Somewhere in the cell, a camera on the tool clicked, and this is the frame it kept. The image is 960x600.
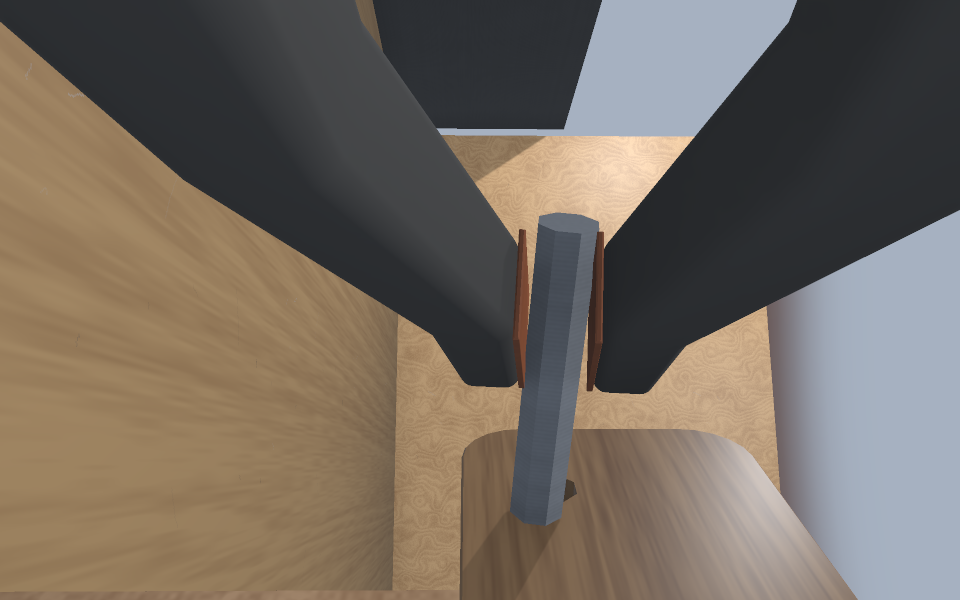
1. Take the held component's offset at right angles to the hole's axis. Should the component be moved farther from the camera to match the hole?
Yes

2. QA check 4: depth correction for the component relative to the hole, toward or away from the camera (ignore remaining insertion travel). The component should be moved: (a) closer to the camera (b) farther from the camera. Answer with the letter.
b

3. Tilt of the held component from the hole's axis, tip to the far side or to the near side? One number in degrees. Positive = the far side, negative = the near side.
7

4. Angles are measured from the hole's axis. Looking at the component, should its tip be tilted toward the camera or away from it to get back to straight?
toward

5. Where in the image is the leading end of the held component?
(535, 507)

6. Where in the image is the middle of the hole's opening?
(548, 487)

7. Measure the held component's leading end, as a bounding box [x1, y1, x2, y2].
[510, 491, 561, 525]

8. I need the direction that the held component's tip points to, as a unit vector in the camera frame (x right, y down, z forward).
[-0.06, 0.91, 0.41]

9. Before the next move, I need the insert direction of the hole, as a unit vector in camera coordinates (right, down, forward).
[-0.01, 0.96, 0.29]

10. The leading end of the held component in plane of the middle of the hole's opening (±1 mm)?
yes

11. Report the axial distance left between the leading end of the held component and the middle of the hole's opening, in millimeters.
1

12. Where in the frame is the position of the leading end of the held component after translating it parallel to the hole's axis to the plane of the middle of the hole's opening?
(535, 512)
